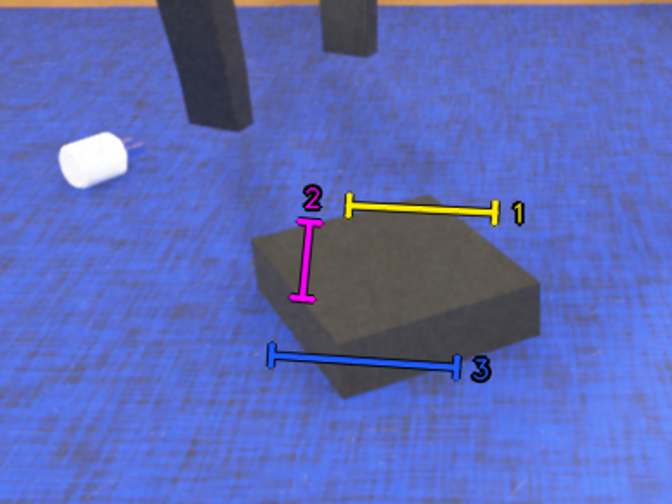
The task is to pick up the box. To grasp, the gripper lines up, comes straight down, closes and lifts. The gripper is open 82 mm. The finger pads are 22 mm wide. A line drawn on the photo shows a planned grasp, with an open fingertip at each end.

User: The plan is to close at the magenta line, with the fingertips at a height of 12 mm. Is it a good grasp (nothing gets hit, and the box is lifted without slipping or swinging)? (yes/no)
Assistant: no
